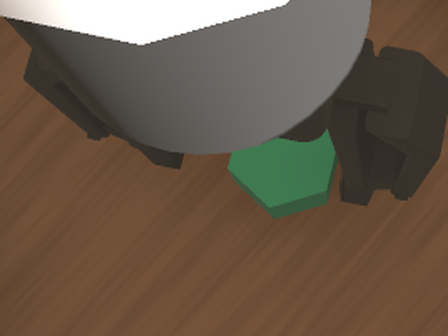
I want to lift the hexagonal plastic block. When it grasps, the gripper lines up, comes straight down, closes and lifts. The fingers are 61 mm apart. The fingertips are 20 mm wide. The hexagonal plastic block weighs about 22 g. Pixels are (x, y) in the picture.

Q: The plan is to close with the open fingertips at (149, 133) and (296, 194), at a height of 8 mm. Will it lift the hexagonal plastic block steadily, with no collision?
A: No
